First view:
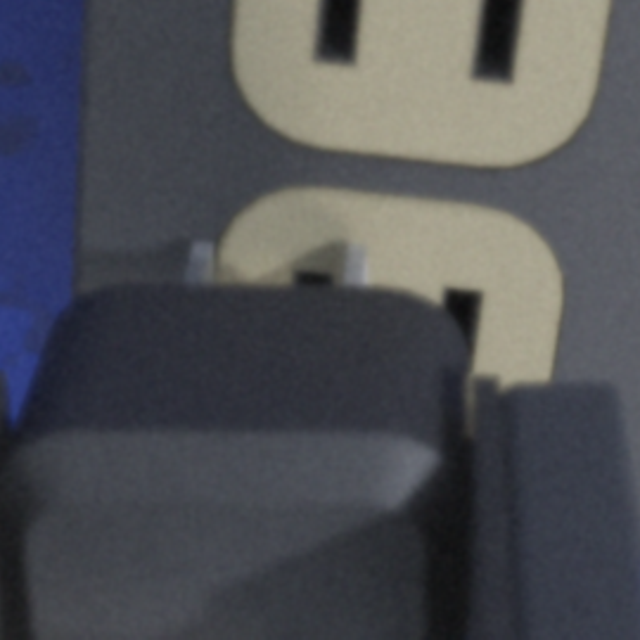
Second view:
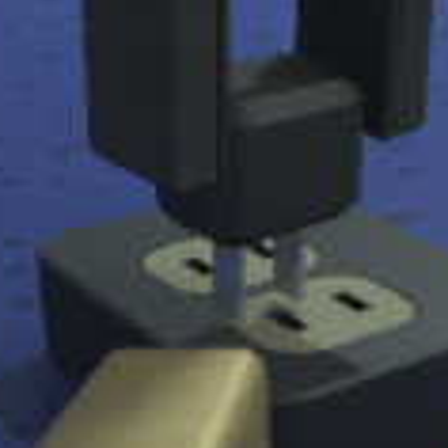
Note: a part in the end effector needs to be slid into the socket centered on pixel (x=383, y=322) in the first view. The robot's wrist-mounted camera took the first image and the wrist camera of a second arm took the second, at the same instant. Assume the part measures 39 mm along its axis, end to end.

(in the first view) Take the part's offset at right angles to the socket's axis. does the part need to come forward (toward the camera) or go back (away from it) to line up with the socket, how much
back, 4.1 mm
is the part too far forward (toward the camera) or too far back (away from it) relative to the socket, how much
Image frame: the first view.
too far forward, 4.1 mm
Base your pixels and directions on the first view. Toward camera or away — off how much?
4.1 mm toward the camera.
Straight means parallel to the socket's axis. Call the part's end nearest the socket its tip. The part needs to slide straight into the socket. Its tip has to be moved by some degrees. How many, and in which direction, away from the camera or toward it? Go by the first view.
2 degrees, away from the camera.
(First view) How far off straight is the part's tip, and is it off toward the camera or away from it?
2°, toward the camera
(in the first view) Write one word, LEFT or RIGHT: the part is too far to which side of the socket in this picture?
LEFT
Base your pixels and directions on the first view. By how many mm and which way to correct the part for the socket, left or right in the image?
9.1 mm right
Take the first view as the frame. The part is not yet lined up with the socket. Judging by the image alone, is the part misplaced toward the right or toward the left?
Toward the left
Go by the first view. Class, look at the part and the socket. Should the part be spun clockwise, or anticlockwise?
clockwise
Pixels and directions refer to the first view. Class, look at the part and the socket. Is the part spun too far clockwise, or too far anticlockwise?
anticlockwise
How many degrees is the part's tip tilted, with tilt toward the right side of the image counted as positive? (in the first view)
-2°
